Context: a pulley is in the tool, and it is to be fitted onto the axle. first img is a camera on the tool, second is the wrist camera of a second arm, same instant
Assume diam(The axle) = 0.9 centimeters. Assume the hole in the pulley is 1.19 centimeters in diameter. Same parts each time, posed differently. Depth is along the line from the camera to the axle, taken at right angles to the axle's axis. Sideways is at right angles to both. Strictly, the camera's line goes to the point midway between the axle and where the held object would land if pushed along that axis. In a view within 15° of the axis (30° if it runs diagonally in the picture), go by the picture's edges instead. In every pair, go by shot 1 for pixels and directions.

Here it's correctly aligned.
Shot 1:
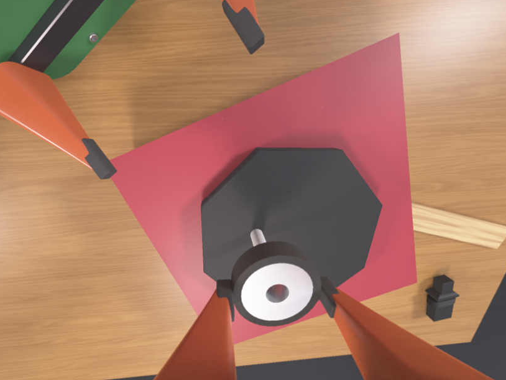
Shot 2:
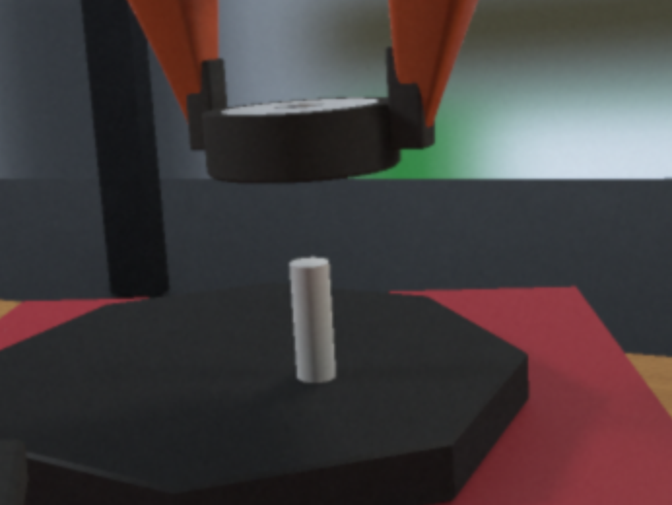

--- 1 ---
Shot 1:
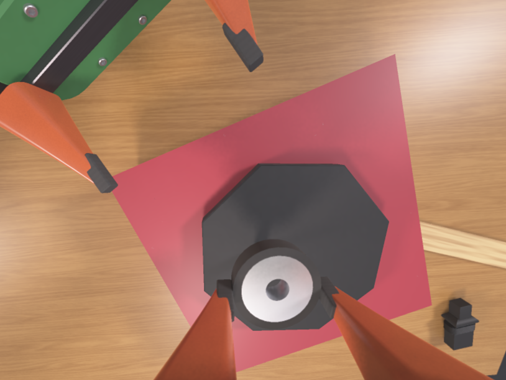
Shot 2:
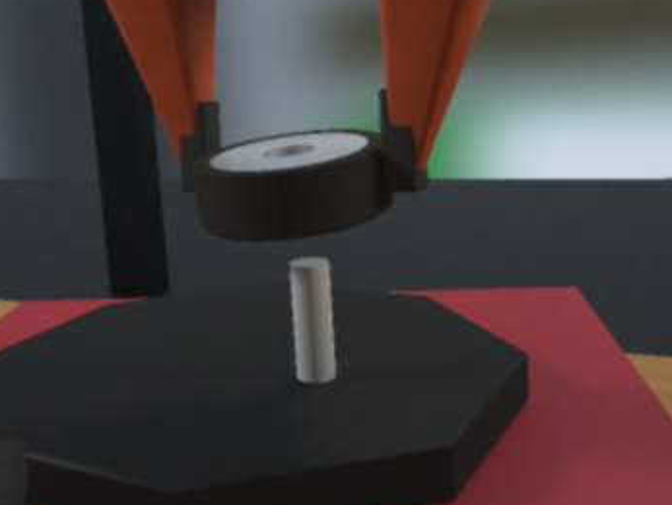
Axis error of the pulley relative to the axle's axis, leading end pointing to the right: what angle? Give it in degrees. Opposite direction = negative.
-3.2

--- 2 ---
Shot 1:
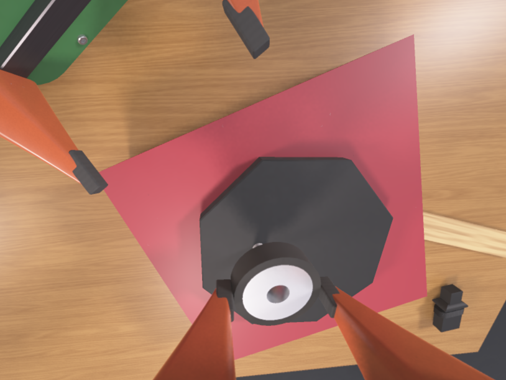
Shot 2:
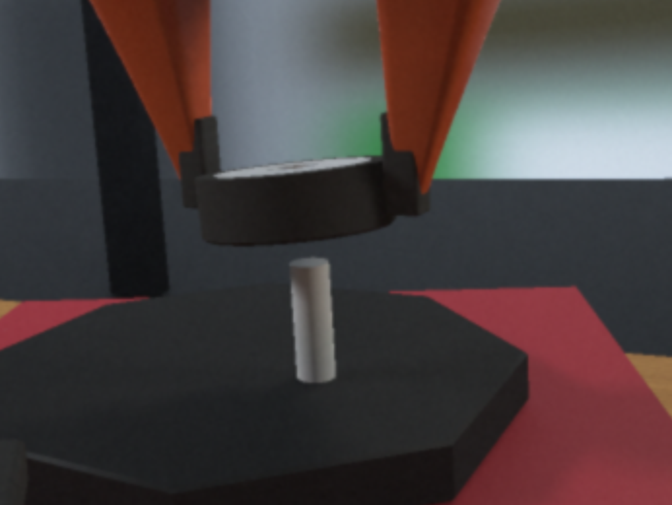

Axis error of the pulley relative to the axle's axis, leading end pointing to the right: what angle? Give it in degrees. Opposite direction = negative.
-2.9

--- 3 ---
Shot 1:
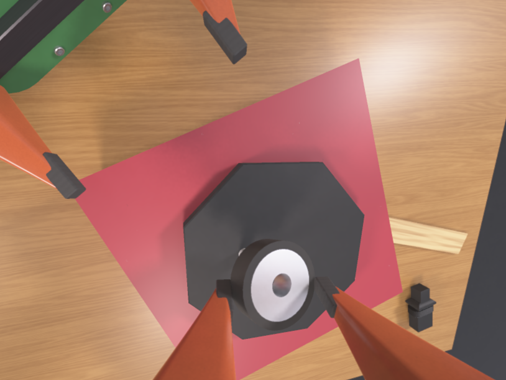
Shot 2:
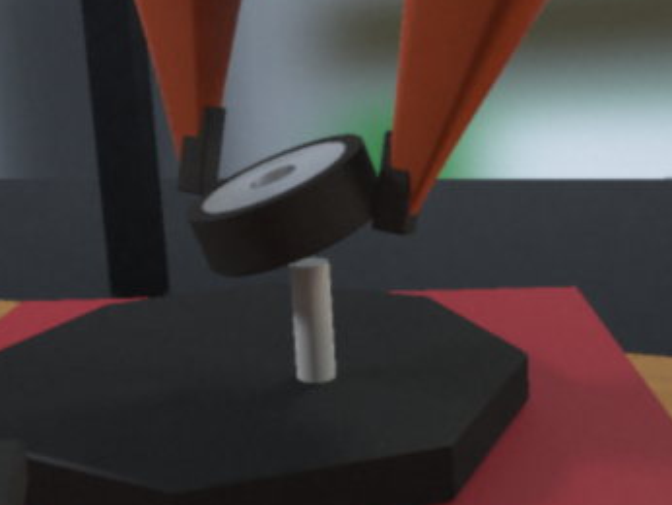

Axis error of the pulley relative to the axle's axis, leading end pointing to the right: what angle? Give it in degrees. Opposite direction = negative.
-19.6
